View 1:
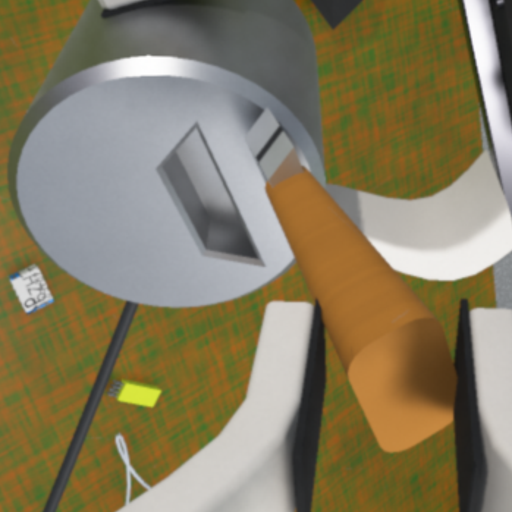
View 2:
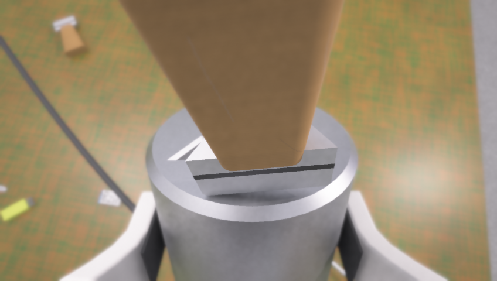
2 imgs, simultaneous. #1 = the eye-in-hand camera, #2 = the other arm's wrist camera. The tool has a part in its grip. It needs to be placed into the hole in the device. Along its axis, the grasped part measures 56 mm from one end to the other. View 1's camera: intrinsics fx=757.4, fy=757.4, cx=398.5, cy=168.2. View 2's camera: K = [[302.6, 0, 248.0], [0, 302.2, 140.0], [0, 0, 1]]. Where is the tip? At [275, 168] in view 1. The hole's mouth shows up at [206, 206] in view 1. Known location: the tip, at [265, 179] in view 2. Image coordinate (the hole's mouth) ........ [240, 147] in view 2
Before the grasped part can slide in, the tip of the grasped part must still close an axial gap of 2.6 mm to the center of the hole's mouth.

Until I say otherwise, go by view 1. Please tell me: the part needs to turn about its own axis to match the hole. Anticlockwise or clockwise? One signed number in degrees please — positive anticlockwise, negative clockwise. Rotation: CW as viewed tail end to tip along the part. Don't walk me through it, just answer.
0

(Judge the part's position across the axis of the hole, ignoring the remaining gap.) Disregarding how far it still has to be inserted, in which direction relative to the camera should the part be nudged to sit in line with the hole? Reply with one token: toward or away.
away

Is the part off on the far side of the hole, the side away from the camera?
No

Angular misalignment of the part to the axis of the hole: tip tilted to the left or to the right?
Left

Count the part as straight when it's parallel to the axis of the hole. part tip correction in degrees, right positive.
20

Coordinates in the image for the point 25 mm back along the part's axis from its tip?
[325, 249]

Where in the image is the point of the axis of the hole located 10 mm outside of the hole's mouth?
[202, 239]

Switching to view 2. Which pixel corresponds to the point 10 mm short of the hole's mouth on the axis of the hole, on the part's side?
[239, 115]

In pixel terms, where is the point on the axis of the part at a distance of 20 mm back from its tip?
[256, 122]

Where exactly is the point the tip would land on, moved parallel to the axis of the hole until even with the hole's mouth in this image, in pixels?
[264, 188]

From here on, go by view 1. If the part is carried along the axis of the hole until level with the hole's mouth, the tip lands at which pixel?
[275, 160]
